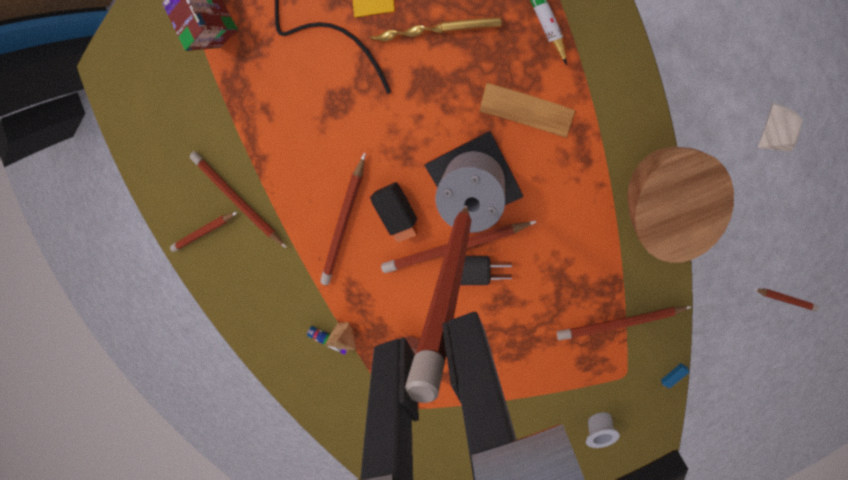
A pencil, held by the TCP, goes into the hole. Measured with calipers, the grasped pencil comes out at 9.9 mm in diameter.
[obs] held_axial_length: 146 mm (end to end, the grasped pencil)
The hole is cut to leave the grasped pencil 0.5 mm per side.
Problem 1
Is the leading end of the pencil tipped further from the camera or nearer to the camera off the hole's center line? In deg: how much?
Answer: Further, 1°
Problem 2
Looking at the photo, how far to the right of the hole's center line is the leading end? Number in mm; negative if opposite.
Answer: -3.5
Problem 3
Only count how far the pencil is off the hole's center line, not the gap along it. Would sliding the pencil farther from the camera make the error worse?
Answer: No
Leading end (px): (466, 206)
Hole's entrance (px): (472, 204)
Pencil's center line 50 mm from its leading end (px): (458, 242)
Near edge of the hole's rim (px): (473, 197)
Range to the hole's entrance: 24.8 cm
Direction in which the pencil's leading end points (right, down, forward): [0.19, -0.44, 0.88]
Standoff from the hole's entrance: 20.1 mm
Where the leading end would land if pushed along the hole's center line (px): (468, 195)
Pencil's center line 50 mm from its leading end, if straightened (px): (457, 244)
